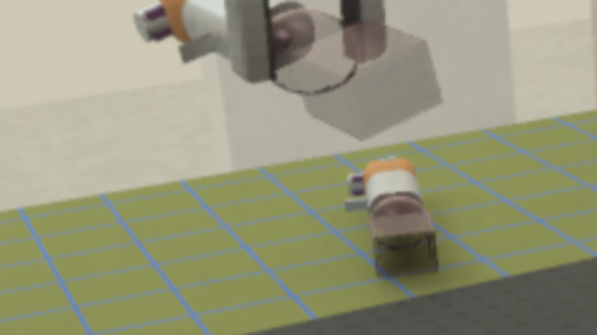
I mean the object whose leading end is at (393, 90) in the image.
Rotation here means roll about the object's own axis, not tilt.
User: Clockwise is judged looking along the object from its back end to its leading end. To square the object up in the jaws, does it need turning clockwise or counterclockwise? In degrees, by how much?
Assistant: 13° counterclockwise
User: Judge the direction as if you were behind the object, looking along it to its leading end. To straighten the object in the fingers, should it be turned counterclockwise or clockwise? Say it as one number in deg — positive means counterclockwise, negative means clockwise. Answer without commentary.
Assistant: 13
